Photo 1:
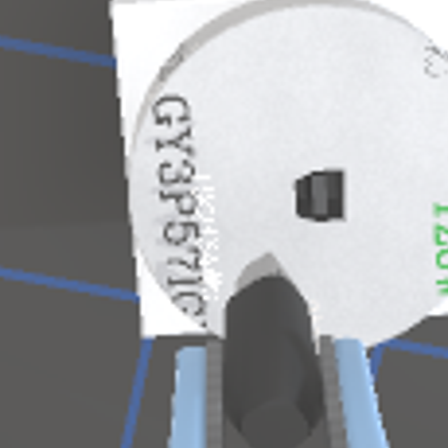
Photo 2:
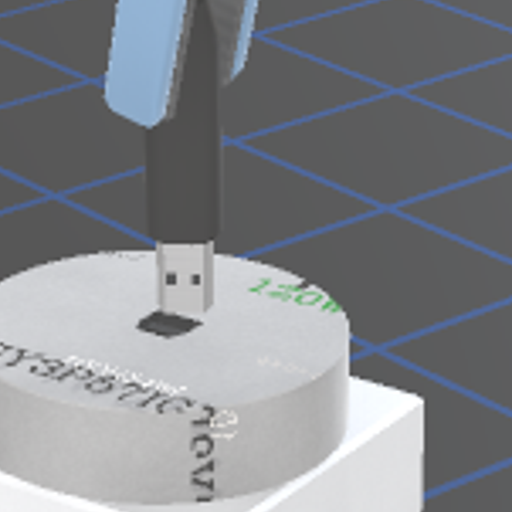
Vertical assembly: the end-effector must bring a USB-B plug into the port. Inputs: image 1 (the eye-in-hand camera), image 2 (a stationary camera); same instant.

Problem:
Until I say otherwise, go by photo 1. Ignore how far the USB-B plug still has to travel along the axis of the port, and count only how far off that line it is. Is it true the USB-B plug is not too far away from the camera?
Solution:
No
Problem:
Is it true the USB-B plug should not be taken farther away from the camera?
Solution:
Yes
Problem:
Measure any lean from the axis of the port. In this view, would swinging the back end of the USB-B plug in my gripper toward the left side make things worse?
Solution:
Yes
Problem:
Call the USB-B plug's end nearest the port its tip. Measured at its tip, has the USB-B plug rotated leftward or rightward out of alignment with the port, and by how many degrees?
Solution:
Rightward, 3°
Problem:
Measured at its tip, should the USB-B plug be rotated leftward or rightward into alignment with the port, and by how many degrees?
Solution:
Leftward, 3°
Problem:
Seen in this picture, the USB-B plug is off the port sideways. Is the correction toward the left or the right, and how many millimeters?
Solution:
Toward the right, 12 mm
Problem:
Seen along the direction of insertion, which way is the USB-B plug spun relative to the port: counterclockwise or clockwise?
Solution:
It's spun counterclockwise.
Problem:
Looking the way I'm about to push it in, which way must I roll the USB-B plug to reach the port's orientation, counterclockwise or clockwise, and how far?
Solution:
Clockwise, 31°.
